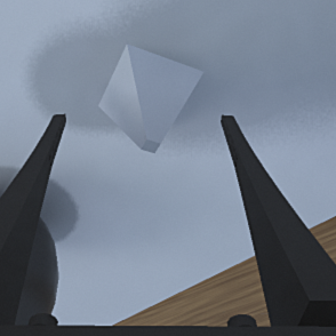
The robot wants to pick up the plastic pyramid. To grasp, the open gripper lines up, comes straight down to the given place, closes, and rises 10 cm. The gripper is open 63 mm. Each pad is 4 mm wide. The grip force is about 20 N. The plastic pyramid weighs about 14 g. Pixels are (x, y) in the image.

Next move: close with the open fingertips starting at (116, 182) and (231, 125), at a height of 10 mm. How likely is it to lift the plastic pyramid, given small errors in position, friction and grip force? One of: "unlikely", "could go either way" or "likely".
unlikely
